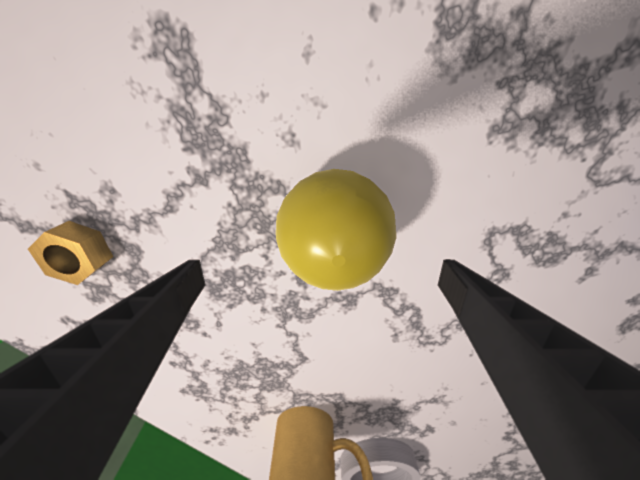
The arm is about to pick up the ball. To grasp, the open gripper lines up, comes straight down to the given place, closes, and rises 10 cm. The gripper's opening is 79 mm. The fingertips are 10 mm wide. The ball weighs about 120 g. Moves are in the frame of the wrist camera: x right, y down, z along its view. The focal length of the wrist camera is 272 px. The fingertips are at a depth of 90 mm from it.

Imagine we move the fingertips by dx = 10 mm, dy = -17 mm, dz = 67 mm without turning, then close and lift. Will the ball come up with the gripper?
Yes.
